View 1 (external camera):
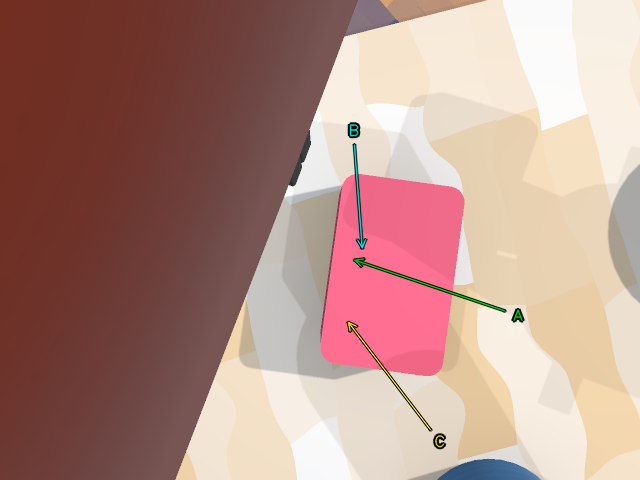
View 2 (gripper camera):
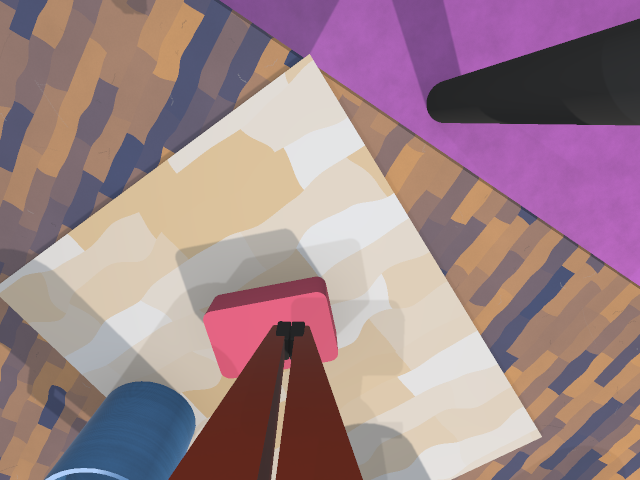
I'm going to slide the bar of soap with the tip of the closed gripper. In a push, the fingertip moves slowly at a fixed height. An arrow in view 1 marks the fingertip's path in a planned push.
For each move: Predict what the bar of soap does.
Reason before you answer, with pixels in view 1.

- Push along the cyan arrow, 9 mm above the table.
Center of mass: (387, 272)
Path: (354, 144) to (362, 247)
Looking along the push, its line passes 11 mm right of the center of mass.
Pushing on the right turns it counterclockwise.
Answer: It slides, and turns counterclockwise by about 15° (seen from above).
